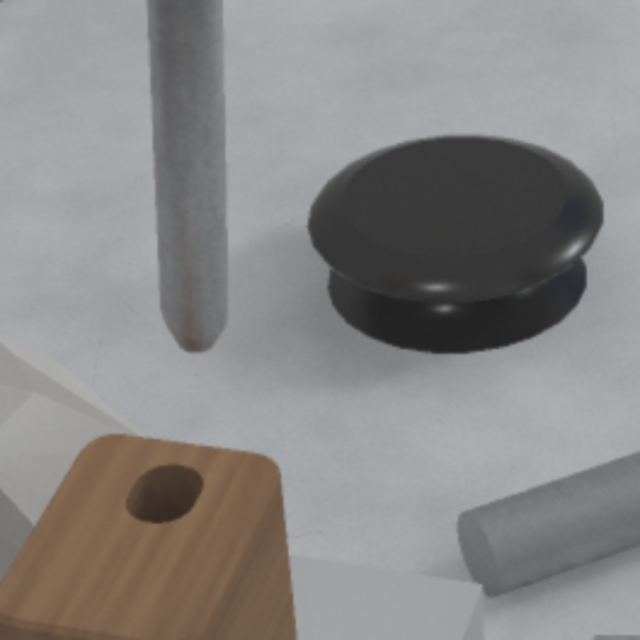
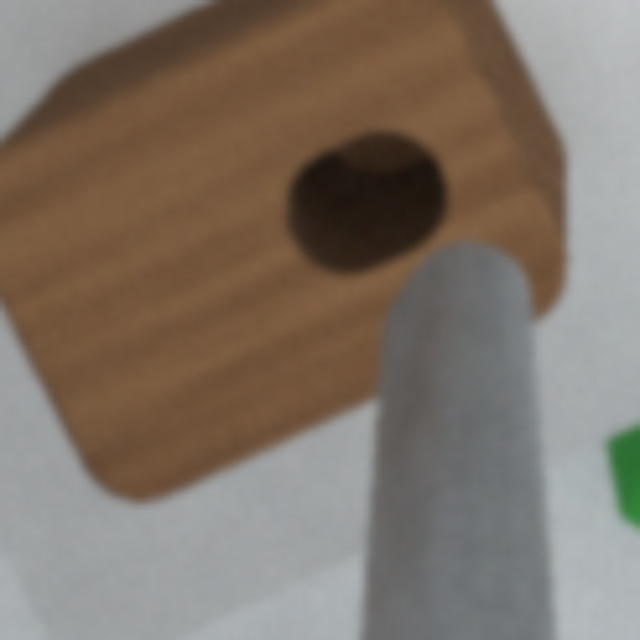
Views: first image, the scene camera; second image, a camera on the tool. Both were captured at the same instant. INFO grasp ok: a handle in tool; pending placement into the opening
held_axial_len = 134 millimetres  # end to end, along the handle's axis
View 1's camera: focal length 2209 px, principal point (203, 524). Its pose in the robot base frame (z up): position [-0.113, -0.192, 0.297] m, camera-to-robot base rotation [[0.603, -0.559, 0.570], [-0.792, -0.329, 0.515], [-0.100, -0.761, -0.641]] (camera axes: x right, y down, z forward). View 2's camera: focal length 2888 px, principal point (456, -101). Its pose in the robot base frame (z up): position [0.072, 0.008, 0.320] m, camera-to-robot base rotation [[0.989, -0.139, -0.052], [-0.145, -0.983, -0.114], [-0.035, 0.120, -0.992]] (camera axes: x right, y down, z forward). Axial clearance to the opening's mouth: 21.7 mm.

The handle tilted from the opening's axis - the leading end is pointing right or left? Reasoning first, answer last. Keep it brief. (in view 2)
Leading end at (456, 300)
30 mm back along its center line: (456, 480)
If it were straight, that would be at (437, 440)
The difference has a component of 19.0 px right
At about 18.14 px/mm, that's 19.0 / 18.14 = 1.0 mm
Its tail end leans asin(1.0 / 30) = 2° that way, so its leading end points left
Answer: Left

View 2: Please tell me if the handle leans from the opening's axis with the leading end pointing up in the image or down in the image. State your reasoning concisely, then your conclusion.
Leading end at (456, 300)
30 mm back along its center line: (456, 480)
If it were straight, that would be at (437, 440)
The difference has a component of 40.2 px down in the image
At about 17.75 px/mm, that's 40.2 / 17.75 = 2.3 mm
Its tail end leans asin(2.3 / 30) = 4° that way, so its leading end points up in the image
Answer: Up

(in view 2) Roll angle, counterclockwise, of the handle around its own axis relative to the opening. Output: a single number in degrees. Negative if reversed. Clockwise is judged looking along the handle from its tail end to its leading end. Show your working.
Across its leading end, its midline runs from (424, 281) to (487, 318)
Matched to the opening, that would run from (439, 268) to (472, 332)
So it's rolled about 32° counterclockwise
Answer: 32

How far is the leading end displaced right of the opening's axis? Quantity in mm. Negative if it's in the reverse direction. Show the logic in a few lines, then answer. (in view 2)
Leading end at (456, 300), opening at (366, 203)
Gap along the axis ≈ 21.7 mm
Pushed straight in, it lands at (466, 223)
Its miss has a component of 100.3 px right
Scale that way ≈ 13.72 px/mm
Offset = 100.3 / 13.72 = 7.3 mm
Answer: 7.3

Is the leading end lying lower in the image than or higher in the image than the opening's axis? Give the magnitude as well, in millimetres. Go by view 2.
1.4 mm lower

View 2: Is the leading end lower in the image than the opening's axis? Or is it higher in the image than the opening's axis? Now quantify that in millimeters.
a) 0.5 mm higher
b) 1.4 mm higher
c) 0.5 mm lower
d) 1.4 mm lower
d

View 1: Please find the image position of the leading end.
(195, 337)

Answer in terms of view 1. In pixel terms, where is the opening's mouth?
(164, 493)

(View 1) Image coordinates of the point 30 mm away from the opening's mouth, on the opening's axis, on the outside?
(137, 305)

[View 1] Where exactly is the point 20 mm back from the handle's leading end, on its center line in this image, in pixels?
(190, 204)

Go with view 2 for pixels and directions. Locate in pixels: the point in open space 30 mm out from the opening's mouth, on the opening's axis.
(334, 311)

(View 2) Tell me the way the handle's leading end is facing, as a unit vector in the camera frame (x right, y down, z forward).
[0.00, -0.19, 0.98]

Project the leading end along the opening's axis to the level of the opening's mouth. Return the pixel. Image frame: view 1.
(211, 470)
